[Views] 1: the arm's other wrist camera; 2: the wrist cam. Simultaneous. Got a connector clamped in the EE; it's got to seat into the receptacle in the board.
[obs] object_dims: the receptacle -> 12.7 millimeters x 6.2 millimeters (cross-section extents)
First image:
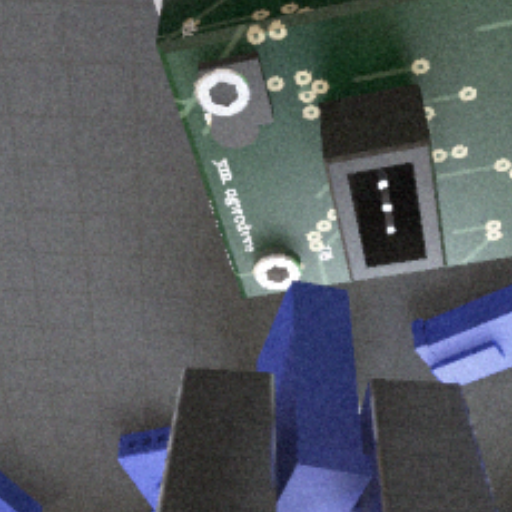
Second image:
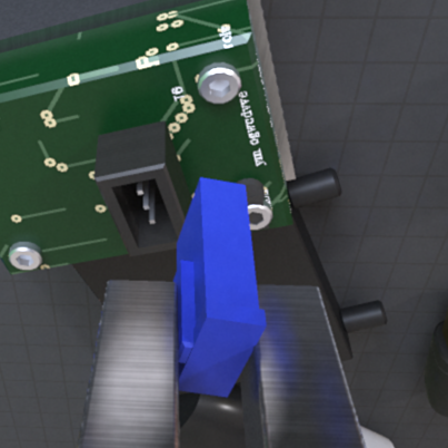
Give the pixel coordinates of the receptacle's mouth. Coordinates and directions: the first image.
(388, 217)
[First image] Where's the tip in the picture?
(300, 324)
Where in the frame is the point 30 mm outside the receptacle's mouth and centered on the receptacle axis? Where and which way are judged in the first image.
(426, 481)
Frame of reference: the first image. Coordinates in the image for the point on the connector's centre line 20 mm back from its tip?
(308, 502)
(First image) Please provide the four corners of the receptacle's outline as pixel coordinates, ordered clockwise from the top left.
(346, 173), (413, 161), (427, 258), (366, 268)
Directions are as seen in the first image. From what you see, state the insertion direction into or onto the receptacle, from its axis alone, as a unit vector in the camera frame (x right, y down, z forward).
[0.05, -0.70, 0.71]
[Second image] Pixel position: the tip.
(209, 214)
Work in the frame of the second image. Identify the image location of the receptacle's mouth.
(146, 214)
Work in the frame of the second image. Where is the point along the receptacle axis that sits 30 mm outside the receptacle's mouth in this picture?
(140, 408)
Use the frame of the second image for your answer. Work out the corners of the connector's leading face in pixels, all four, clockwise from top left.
(200, 175), (245, 183), (217, 249), (176, 242)
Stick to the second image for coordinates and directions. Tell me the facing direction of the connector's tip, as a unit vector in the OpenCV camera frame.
[0.05, -0.70, 0.71]
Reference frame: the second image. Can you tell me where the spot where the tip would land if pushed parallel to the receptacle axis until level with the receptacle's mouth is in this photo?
(206, 174)
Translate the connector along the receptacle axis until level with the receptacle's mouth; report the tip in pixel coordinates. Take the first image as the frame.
(298, 271)
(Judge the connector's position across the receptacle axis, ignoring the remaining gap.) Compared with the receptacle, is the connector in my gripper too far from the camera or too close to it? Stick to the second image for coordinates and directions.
It's too close to the camera.
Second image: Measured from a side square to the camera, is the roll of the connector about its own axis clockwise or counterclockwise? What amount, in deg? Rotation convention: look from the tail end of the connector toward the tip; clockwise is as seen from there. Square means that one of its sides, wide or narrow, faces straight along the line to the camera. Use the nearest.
clockwise, 18°
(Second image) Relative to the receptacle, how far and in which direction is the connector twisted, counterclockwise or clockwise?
It's twisted 28° clockwise.
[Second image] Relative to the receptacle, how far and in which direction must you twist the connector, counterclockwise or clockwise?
Twist it 28° counterclockwise.
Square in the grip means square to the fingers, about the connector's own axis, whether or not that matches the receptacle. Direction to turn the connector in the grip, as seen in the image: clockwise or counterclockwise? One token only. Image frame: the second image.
counterclockwise
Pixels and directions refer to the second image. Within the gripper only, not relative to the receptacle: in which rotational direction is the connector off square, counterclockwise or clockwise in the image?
Clockwise
